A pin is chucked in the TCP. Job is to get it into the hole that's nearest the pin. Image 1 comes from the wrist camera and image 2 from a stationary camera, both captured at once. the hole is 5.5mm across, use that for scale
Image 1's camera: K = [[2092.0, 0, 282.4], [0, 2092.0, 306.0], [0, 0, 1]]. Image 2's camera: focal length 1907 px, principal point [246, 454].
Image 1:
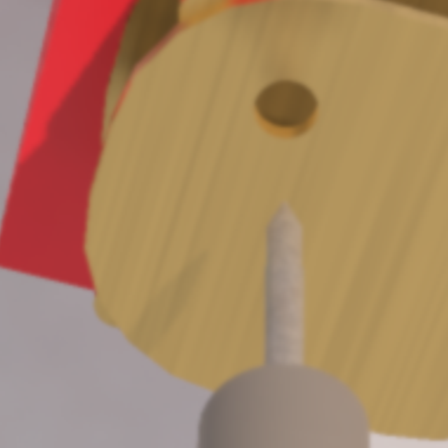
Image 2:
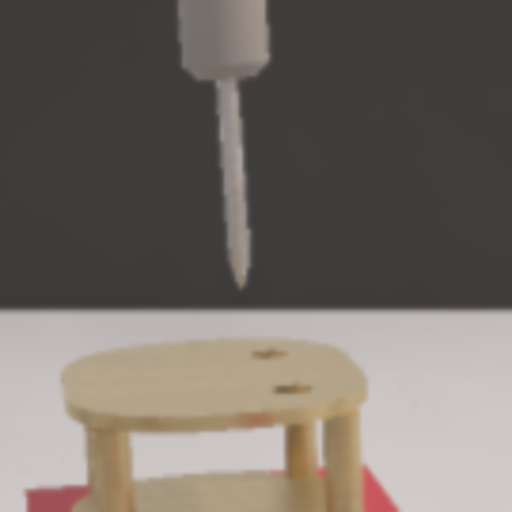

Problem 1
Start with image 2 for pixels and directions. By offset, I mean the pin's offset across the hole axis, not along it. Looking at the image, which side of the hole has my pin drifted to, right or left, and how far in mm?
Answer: Left, 3 mm
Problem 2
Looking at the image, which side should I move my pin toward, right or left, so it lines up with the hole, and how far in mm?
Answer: Right, 3 mm
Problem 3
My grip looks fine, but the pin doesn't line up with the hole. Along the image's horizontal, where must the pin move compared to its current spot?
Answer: To the right of it.
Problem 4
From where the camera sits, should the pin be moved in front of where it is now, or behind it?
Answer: behind
